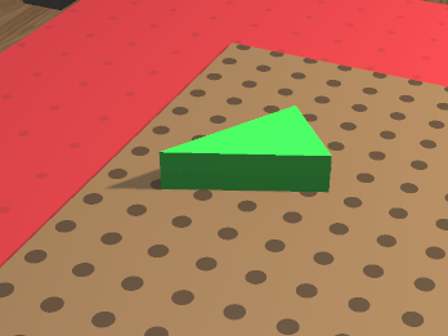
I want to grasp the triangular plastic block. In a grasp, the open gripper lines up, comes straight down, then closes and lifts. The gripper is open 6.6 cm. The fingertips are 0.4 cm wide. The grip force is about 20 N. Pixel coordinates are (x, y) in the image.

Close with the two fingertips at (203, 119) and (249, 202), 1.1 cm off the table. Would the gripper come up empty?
No
